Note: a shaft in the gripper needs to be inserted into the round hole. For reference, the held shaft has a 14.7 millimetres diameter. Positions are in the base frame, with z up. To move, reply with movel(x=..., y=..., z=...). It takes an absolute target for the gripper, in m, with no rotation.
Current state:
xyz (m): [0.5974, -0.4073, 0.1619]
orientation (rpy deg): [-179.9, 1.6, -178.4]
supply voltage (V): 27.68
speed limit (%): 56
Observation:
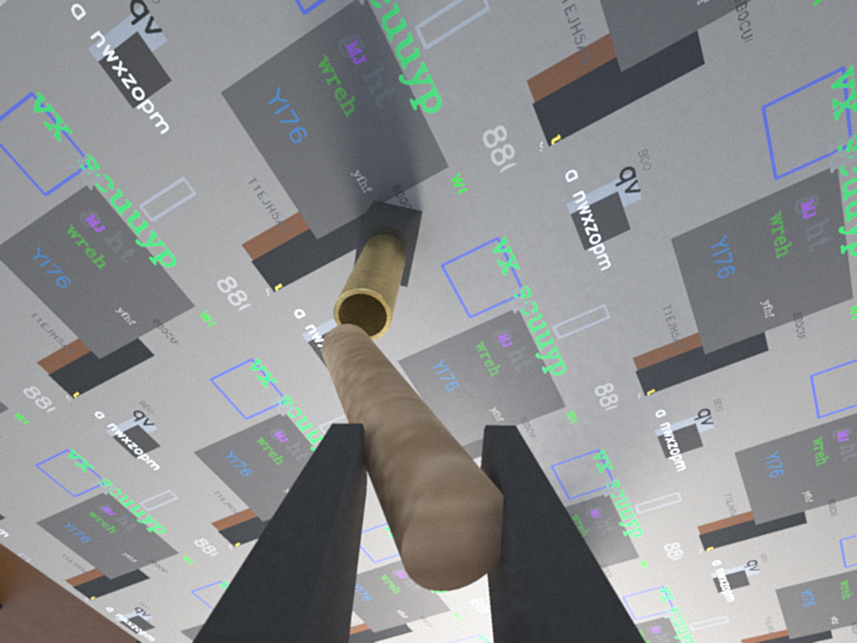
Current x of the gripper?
0.5974 m
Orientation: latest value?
[-179.9, 1.6, -178.4]
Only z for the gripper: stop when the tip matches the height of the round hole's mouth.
movel(x=0.5974, y=-0.4073, z=0.1551)
